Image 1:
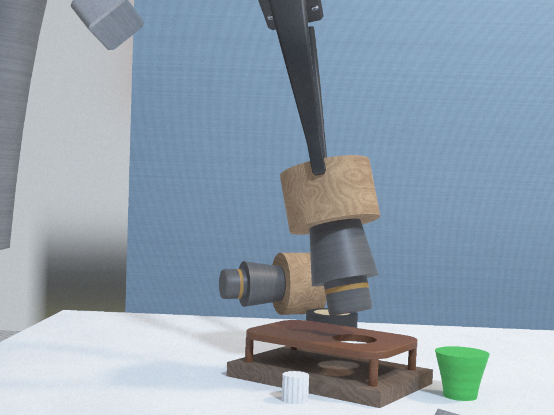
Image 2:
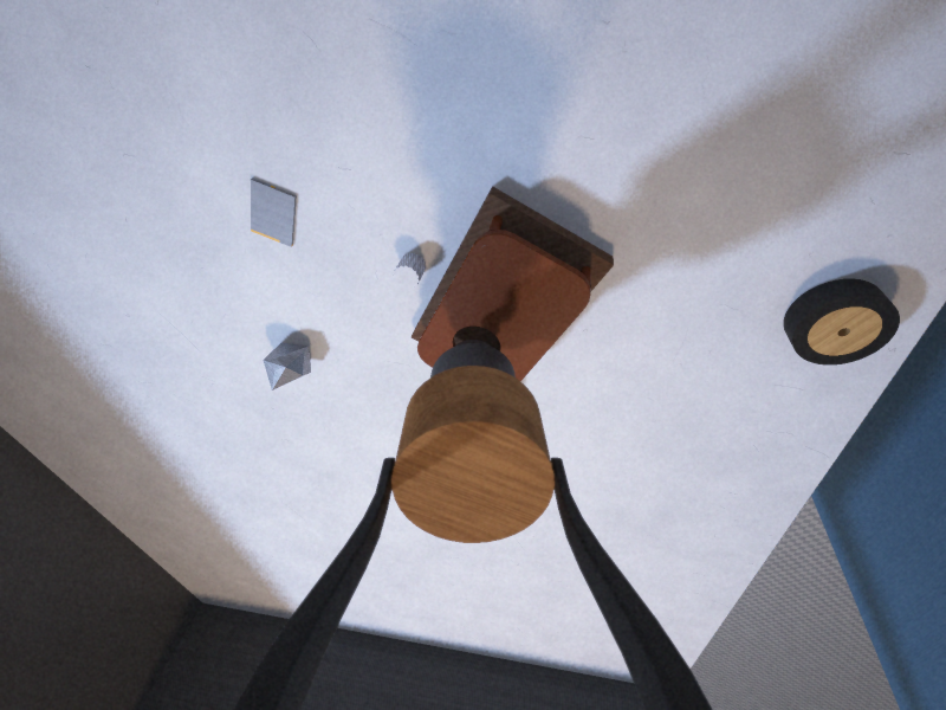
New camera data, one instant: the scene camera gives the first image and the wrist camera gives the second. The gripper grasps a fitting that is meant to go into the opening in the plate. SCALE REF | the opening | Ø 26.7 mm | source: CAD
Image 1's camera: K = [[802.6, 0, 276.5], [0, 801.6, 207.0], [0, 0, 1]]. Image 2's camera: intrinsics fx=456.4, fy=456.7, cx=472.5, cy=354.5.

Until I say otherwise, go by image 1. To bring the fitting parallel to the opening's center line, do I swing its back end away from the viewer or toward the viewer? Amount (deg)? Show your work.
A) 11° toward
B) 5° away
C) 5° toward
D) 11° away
If it were straight, the fitting would be seen about 81° from end-on
It's seen about 92° from end-on
Its back end leans 92 - 81 = 11° away from the viewer, so its tip points toward the viewer
=> A
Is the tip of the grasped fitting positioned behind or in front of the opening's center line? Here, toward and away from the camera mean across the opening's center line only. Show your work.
Image 1: tip at [350, 312], opening at [354, 338]
Image 2: tip at [473, 361], opening at [476, 345]
Let g be the gap along the axis, d the offset away from image 1's camera, and s the offset to the right in image 1
s ≈ -2.5 mm
In image 1 it looks 15.5 mm out along the axis: 0.98 g + 0.19 d = 15.5
In image 2 it looks 0.4 mm across the axis (right is positive): 0.97 d + 0.24 s = 0.4
Solving: g = 15.6 mm, d = 1.0 mm
=> Behind
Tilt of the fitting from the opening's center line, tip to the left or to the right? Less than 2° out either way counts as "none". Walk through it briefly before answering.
Tip at [350, 312]
50 mm back along its center line: [335, 230]
If it were straight, that would be at [354, 228]
The difference has a component of 18.3 px to the left
At about 1.67 px/mm, that's 18.3 / 1.67 = 11.0 mm
Its back end leans asin(11.0 / 50) = 13° that way, so its tip points to the right
=> Right
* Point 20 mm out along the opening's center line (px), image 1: [355, 305]
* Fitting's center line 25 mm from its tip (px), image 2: [473, 387]
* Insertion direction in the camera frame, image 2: [0.18, -0.65, 0.74]
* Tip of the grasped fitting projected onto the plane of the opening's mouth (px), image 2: [478, 342]
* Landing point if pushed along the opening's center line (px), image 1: [349, 338]
